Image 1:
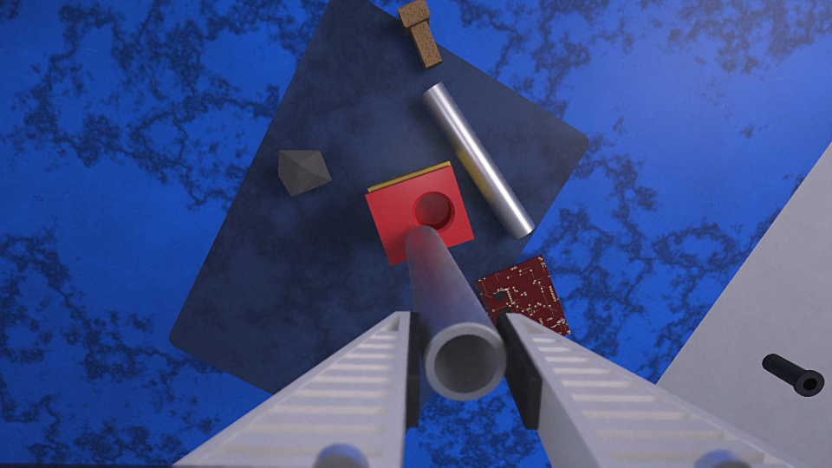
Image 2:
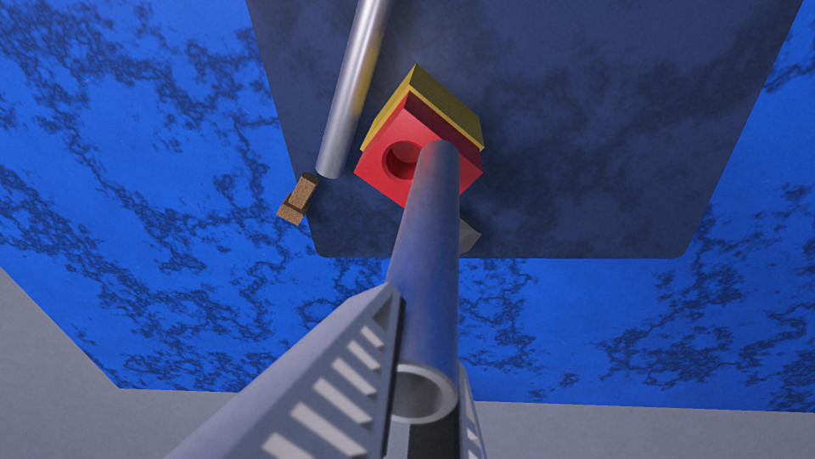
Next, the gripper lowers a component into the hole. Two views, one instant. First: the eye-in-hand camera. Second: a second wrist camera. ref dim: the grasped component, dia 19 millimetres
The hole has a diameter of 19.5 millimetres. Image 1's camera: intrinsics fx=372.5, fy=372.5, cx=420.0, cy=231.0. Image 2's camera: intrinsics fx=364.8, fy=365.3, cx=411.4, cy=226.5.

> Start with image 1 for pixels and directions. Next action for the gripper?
Tilt the component's back end 4.0° left, pivoting on its tip. Shift the component 5 mm right and 16 mm up in the image. Then guide it straight in.
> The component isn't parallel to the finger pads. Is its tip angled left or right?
left
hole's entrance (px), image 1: (433,213)
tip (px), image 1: (423,243)
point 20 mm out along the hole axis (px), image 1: (434,218)
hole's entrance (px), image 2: (405,163)
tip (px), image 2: (439,159)
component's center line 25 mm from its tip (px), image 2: (436,182)
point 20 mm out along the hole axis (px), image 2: (400,183)
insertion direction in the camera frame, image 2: [0.09, -0.58, 0.81]
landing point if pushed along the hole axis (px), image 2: (439,156)
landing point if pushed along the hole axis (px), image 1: (422,241)
